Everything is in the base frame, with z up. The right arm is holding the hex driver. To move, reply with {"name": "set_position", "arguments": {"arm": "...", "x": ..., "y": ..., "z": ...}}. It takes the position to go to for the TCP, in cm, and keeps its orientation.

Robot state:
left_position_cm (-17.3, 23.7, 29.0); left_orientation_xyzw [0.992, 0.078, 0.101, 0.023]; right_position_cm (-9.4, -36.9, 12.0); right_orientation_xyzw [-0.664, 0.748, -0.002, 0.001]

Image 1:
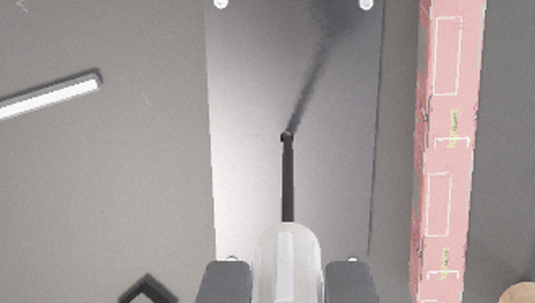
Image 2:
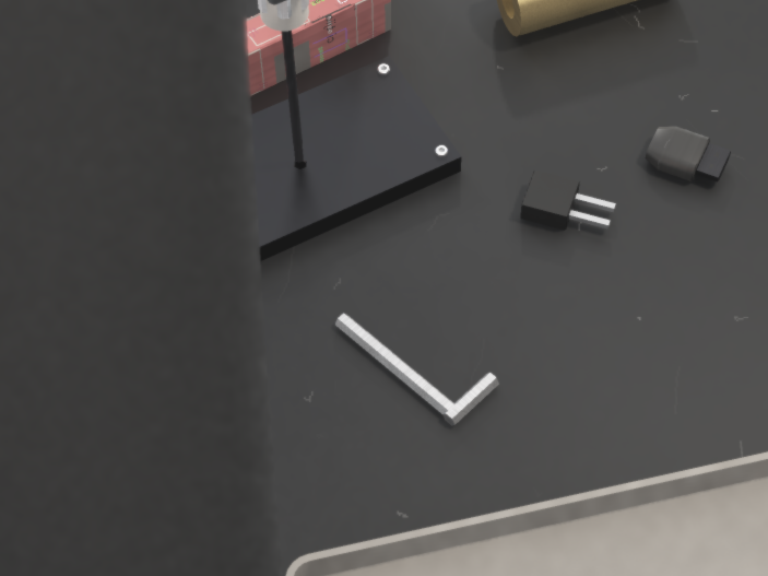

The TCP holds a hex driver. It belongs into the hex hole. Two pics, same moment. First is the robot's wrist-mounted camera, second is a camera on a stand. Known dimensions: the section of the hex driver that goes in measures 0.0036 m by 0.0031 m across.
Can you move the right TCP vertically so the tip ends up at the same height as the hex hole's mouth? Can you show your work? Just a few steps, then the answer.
Now at (-9.4, -36.9, 12.0)
Move by (0.0, 0.0, -0.3)
x: -9.4 + 0.0 = -9.4
y: -36.9 + 0.0 = -36.9
z: 12.0 - 0.3 = 11.7
Final answer: {"name": "set_position", "arguments": {"arm": "right", "x": -9.4, "y": -36.9, "z": 11.7}}

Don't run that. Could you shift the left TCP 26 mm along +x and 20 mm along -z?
{"name": "set_position", "arguments": {"arm": "left", "x": -14.7, "y": 23.7, "z": 27.0}}
